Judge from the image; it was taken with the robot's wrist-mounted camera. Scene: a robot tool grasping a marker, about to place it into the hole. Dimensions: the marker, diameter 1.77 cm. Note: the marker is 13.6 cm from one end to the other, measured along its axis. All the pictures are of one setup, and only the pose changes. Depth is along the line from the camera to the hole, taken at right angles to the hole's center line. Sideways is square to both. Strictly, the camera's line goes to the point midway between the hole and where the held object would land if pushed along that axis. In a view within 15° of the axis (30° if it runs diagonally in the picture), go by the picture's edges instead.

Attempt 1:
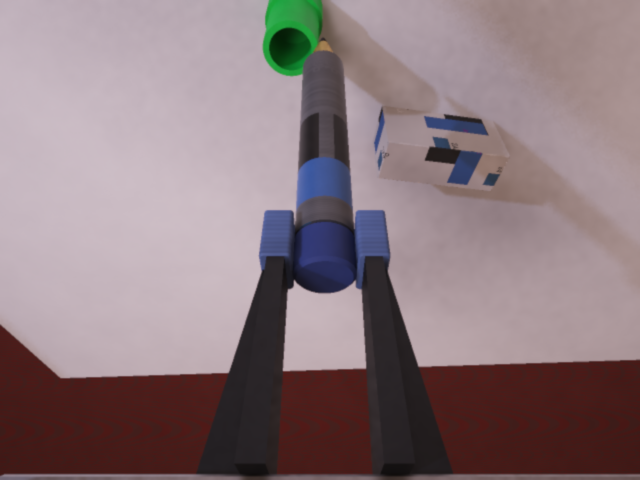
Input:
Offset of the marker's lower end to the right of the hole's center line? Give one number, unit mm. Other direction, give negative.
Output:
15.1
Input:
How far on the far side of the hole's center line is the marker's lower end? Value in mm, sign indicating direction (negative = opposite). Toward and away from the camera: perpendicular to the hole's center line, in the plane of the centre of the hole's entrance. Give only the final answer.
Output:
-6.9
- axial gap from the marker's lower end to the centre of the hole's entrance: 1.0 mm

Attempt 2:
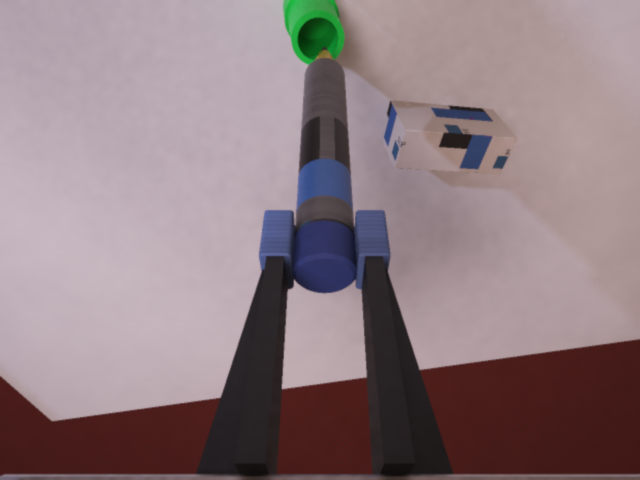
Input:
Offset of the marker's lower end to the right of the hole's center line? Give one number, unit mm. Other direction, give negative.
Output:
1.9
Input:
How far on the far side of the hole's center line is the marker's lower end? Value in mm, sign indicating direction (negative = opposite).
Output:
0.6
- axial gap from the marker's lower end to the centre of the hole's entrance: 12.9 mm

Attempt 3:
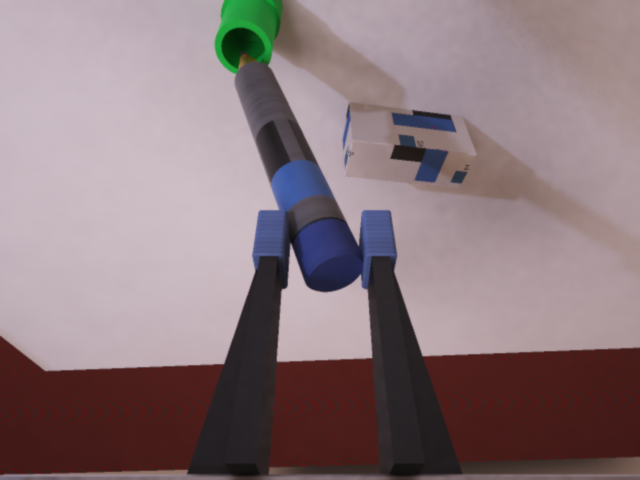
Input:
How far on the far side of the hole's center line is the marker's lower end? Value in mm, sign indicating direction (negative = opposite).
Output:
0.9
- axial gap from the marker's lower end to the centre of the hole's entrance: 1.4 mm

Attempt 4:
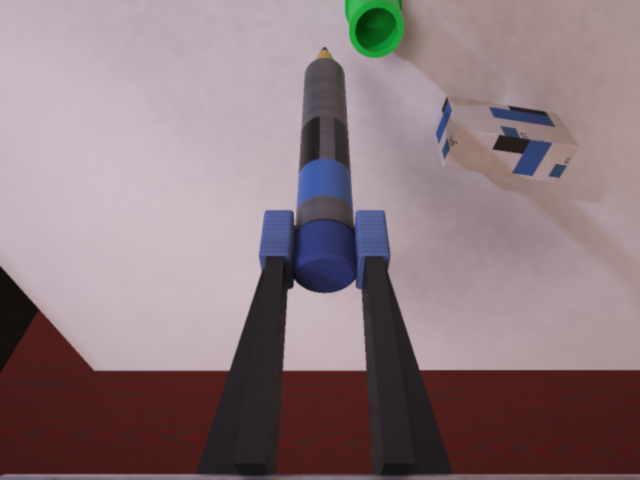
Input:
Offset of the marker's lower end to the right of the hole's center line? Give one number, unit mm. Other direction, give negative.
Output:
-25.1
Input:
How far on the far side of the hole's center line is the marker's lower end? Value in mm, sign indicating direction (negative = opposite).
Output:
3.3
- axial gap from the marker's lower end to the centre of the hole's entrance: 10.6 mm

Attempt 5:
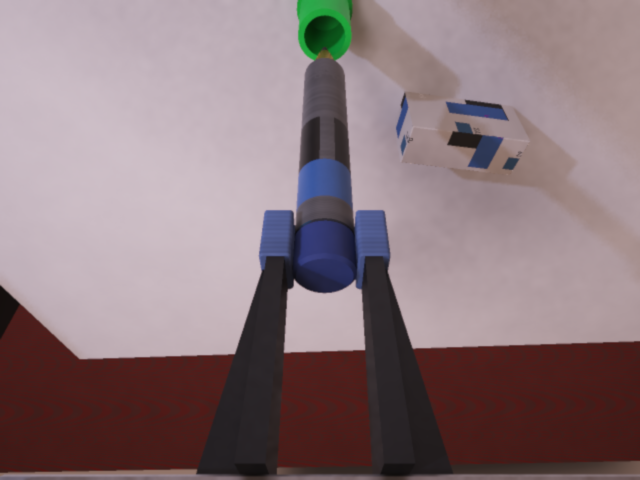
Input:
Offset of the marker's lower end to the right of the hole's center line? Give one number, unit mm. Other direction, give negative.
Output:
0.0
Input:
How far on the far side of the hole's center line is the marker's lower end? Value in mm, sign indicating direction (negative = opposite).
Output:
0.0
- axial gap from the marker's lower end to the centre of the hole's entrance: 12.8 mm

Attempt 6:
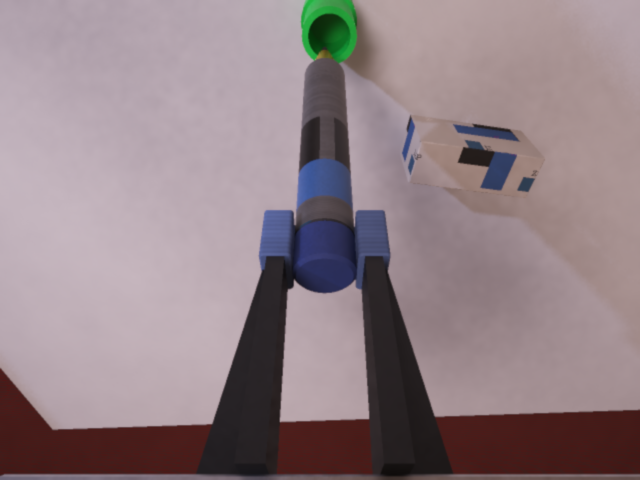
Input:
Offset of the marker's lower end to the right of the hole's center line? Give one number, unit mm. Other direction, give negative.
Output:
-2.2
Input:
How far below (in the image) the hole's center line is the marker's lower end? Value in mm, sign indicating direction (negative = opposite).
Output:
3.9
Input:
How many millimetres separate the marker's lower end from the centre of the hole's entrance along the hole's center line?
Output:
Can't tell exactly from nearly end-on: about 2 to 26 mm. A side view would help.

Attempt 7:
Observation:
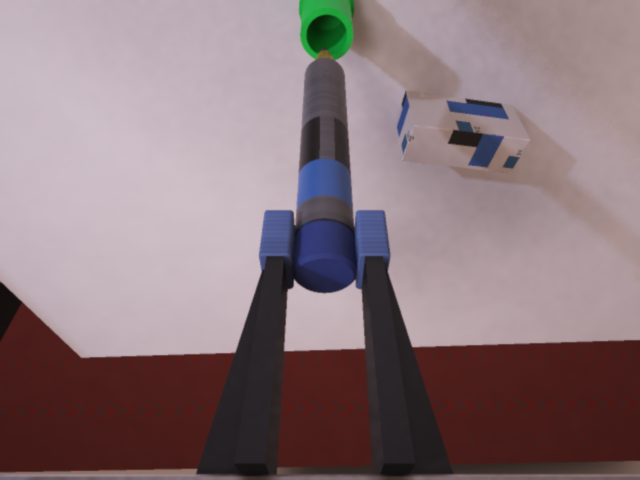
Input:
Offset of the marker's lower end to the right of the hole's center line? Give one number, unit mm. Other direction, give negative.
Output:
-1.0
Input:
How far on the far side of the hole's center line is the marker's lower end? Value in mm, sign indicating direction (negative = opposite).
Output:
-0.6
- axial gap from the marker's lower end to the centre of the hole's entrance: 15.2 mm

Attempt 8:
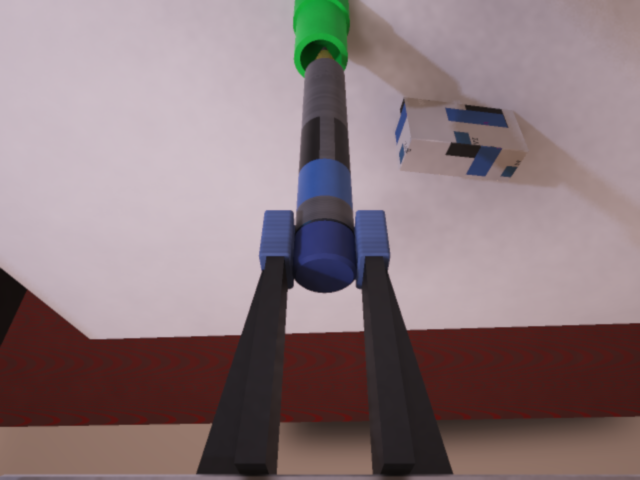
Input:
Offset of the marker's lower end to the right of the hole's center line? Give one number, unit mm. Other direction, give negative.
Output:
1.8
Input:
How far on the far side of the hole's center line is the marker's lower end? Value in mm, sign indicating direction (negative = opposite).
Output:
-6.4
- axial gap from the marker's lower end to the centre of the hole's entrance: 1.1 mm
